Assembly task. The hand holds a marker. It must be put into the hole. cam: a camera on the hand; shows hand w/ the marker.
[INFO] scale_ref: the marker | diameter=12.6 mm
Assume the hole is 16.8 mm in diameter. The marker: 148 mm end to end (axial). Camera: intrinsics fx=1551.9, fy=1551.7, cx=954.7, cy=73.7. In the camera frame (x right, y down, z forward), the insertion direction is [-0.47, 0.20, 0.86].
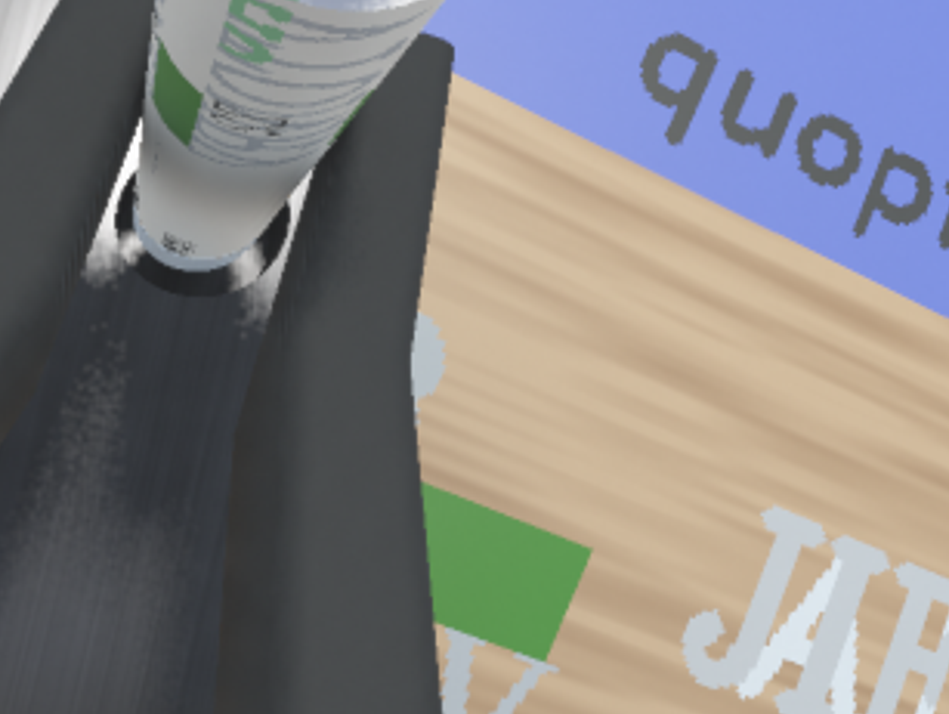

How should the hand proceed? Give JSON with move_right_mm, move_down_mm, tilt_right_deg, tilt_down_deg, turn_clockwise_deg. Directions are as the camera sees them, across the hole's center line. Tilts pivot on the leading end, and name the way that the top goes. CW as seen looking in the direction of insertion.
{"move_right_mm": 0.6, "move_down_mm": 0.5, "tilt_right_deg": 0, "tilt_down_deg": 0, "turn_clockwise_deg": 0}
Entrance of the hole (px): (204, 217)
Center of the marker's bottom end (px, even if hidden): (199, 212)
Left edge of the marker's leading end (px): (143, 209)
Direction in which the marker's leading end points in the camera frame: [-0.47, 0.20, 0.86]
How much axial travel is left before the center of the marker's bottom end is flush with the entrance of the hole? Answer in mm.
Hard to tell from nearly end-on: probably 0 to 7 mm. A look from the side would settle it.
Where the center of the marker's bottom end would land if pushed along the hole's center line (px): (199, 212)
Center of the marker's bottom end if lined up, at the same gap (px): (204, 217)
